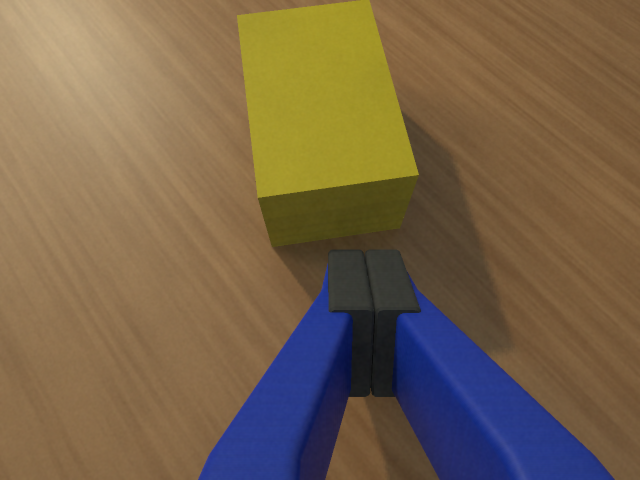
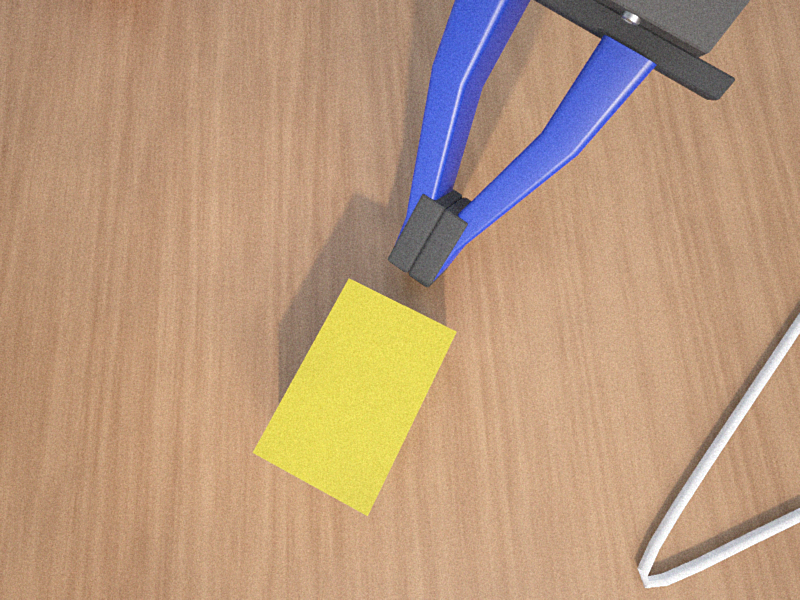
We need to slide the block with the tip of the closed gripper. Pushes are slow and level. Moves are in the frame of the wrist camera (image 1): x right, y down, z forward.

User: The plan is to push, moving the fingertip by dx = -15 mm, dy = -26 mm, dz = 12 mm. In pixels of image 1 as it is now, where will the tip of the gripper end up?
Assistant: [309, 196]

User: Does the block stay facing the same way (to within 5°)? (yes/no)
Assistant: no
